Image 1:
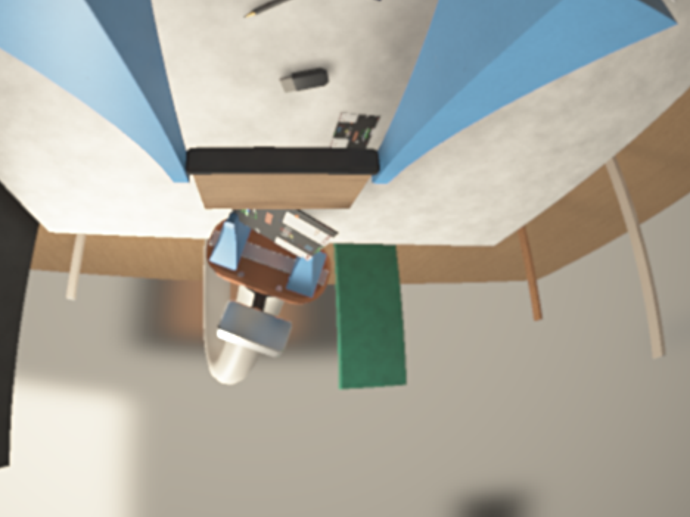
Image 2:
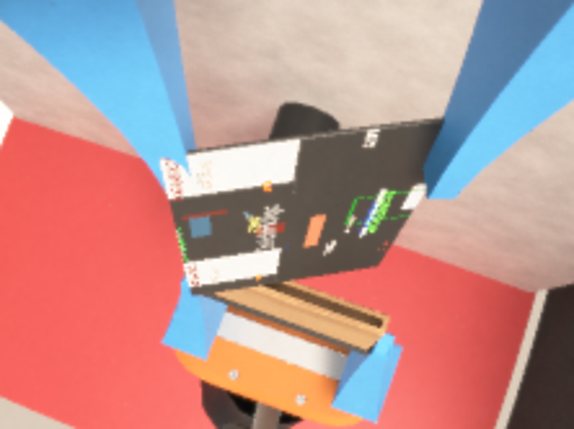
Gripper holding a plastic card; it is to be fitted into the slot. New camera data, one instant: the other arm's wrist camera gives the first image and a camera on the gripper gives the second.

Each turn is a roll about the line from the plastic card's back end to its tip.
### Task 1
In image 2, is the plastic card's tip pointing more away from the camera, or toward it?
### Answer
Away
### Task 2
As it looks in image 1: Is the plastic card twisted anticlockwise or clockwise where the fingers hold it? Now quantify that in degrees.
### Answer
10.0° clockwise
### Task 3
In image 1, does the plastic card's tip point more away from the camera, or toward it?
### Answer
Toward
